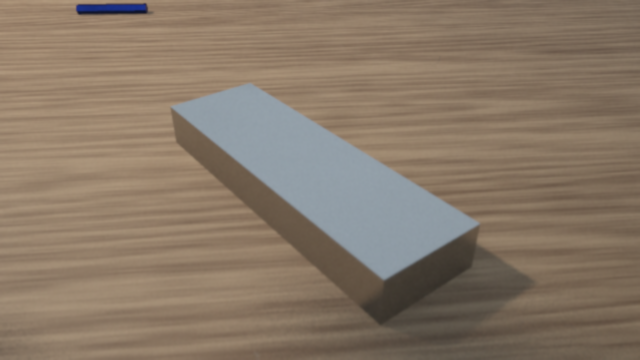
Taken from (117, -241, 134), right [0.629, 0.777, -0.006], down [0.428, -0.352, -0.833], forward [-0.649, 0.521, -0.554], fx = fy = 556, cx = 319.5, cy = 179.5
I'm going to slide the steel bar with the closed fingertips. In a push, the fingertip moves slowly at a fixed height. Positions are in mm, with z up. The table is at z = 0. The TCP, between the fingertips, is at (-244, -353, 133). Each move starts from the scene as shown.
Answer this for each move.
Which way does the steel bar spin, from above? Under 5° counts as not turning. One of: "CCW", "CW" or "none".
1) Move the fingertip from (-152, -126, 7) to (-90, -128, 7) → none
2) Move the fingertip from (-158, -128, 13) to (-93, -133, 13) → none
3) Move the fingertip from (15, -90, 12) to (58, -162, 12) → CW
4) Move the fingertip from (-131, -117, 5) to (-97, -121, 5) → none
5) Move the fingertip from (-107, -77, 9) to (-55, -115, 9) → CCW
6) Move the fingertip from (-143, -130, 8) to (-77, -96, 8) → CW
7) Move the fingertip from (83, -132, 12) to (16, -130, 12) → none
